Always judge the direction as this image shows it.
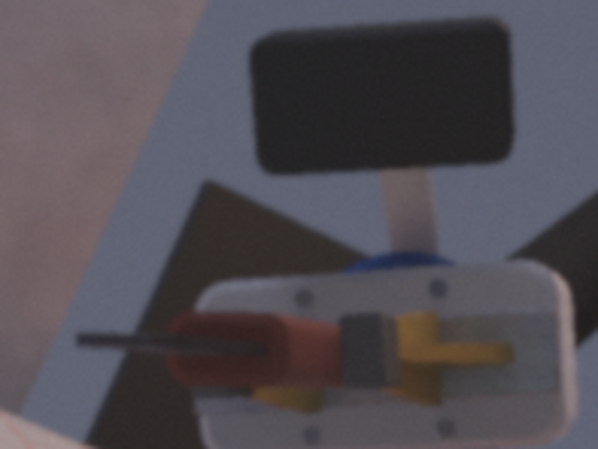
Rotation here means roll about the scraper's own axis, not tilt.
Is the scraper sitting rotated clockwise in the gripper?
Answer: yes
